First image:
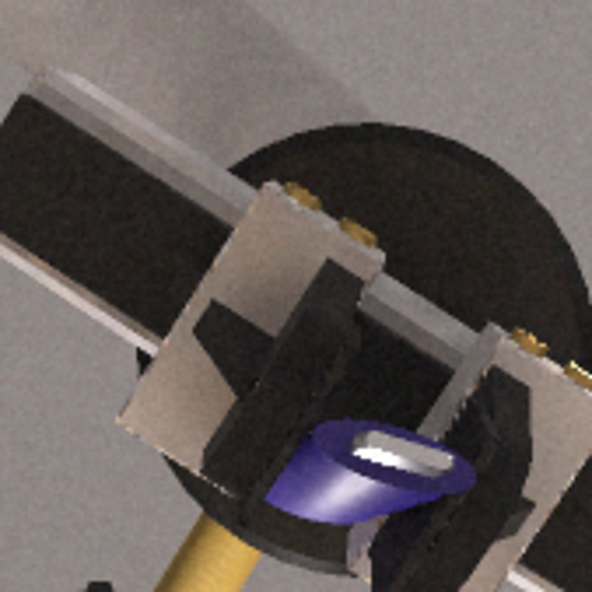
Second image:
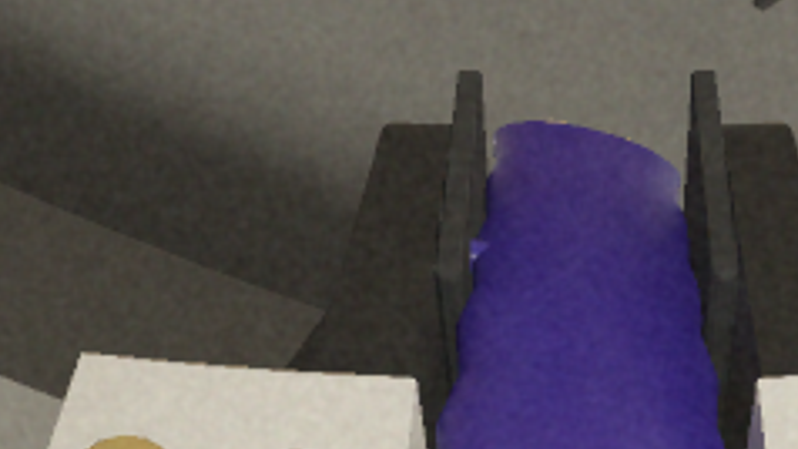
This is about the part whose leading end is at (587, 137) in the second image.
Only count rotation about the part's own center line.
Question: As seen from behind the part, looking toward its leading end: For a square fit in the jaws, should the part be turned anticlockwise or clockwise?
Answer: Anticlockwise
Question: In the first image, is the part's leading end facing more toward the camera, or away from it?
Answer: Toward
